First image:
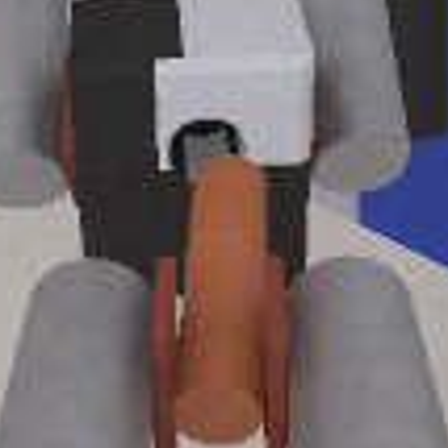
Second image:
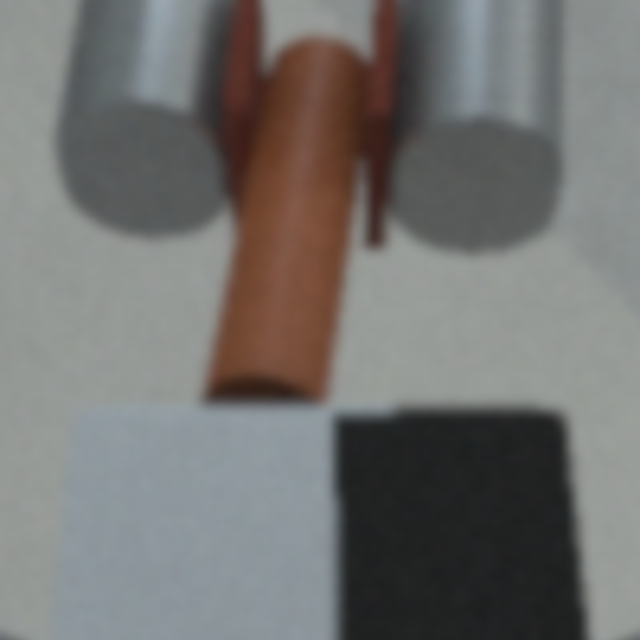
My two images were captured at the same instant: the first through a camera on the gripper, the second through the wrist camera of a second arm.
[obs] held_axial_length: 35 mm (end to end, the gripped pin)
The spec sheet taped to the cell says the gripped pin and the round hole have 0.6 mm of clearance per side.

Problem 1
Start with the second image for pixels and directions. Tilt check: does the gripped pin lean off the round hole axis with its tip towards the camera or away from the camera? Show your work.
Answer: Tip at (262, 415)
30 mm back along its center line: (314, 120)
If it were straight, that would be at (269, 104)
The difference has a component of 13.1 px away from the camera
At about 9.14 px/mm, that's 13.1 / 9.14 = 1.4 mm
Its back end leans asin(1.4 / 30) = 3° that way, so its tip points towards the camera
Final answer: Towards
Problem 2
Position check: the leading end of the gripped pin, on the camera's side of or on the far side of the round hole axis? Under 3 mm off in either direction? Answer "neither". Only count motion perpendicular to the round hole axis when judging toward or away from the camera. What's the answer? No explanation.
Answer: neither
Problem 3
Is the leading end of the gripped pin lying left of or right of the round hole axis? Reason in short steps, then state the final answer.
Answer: Tip at (262, 415), round hole at (295, 508)
Gap along the axis ≈ 7.4 mm
Pushed straight in, it lands at (260, 507)
Its miss has a component of 35.5 px left
Scale that way ≈ 15.32 px/mm
Offset = 35.5 / 15.32 = 2.3 mm
Final answer: Left
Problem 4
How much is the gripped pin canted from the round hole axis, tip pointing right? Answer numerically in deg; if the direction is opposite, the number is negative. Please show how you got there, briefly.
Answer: Tip at (262, 415)
30 mm back along its center line: (314, 120)
If it were straight, that would be at (269, 104)
The difference has a component of 44.9 px right
At about 12.75 px/mm, that's 44.9 / 12.75 = 3.5 mm
Its back end leans asin(3.5 / 30) = 7° that way, so its tip points left
Final answer: -7
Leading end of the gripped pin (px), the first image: (230, 184)
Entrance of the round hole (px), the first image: (206, 151)
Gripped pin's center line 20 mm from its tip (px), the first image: (223, 301)
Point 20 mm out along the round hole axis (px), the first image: (218, 251)
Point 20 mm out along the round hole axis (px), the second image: (297, 274)
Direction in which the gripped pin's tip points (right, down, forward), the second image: [-0.12, 0.74, -0.66]
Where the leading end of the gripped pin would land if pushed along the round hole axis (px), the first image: (225, 149)
